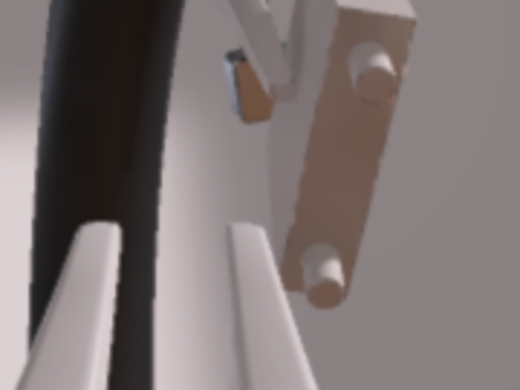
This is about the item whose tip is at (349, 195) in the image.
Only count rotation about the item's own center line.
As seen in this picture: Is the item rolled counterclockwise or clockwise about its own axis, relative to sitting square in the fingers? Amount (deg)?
Clockwise, 18°
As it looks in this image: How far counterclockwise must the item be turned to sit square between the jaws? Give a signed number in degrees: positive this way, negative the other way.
18
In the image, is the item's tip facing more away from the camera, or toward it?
Toward
